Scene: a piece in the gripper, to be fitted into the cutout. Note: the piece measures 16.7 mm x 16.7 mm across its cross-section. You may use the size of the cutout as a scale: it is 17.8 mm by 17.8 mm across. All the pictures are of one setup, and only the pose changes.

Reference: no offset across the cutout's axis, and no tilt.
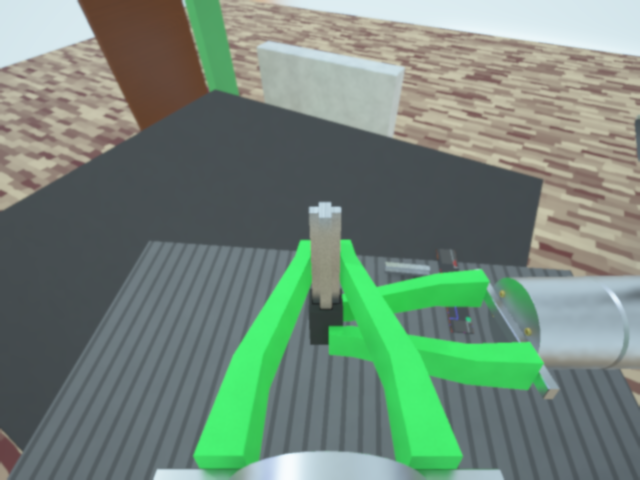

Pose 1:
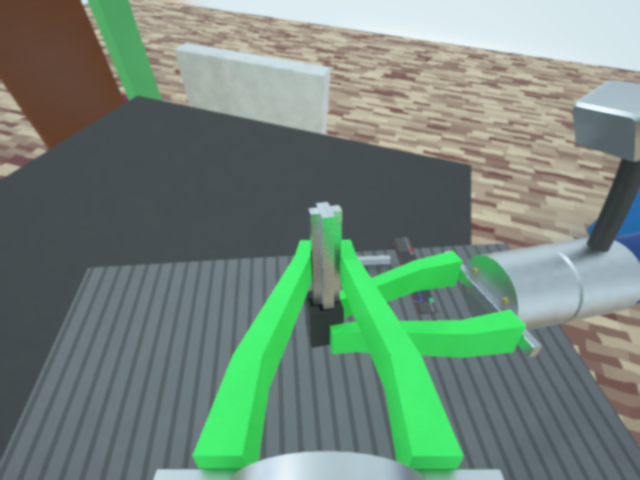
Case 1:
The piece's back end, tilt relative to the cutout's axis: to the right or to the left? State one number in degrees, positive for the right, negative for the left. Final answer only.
0
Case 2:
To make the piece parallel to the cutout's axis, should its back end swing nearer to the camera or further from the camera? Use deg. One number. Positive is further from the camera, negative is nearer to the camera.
0
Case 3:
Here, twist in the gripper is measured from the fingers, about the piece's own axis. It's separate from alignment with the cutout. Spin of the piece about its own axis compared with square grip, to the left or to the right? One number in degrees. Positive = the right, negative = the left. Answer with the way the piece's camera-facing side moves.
+13

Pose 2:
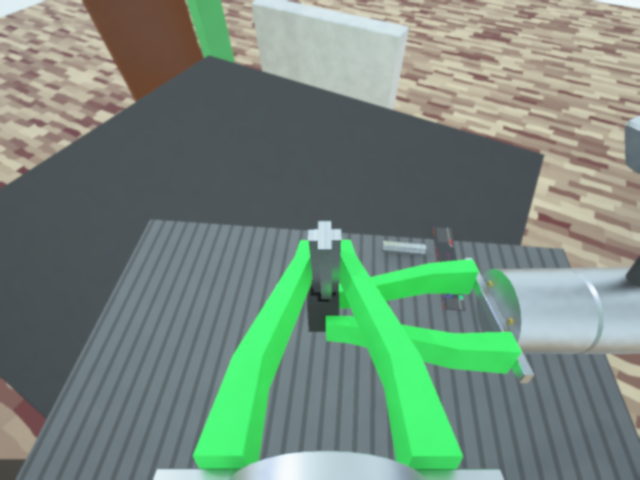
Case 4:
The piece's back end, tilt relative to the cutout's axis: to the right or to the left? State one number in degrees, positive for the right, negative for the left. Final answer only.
-1
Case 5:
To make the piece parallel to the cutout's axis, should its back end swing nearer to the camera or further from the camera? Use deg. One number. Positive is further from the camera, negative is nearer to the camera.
+18
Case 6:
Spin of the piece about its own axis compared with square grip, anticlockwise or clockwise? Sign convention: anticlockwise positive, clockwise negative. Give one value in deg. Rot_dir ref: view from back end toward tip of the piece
0

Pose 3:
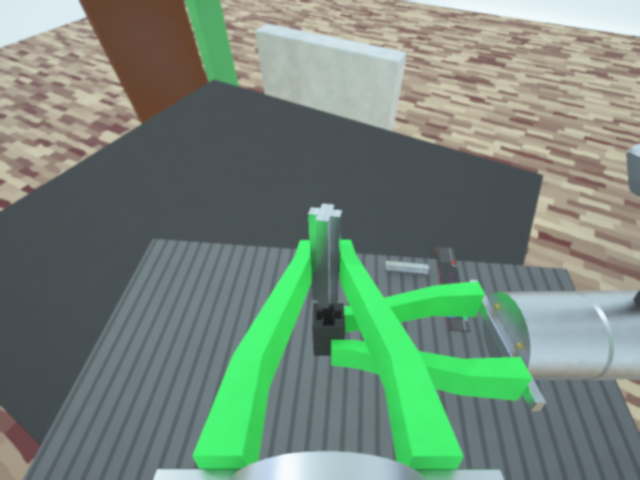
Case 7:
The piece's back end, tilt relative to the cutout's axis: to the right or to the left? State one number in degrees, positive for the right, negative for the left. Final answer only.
0
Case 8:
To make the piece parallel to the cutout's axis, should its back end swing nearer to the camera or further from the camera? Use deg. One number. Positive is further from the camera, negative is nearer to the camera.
0
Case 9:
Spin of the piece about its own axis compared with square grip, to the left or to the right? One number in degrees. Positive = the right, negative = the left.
-12

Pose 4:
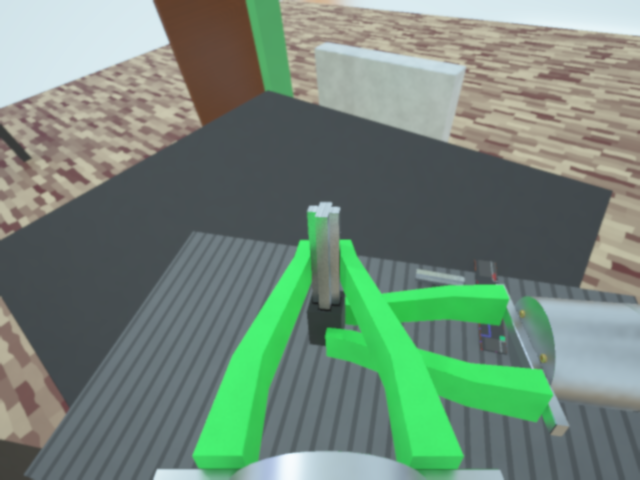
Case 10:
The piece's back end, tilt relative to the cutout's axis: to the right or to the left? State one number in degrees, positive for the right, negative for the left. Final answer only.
0
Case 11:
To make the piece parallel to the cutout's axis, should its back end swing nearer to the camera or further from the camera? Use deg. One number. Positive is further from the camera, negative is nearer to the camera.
0
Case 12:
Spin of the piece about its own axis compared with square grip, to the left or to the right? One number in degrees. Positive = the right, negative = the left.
-10

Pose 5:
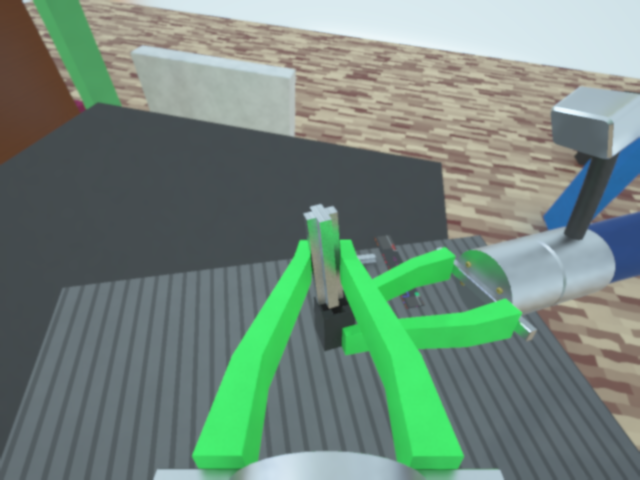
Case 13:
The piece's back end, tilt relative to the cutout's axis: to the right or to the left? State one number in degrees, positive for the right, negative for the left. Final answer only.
-4
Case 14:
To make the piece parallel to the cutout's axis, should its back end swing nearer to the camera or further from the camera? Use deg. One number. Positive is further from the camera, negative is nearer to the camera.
+4
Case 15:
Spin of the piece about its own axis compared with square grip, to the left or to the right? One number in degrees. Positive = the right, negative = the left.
+19
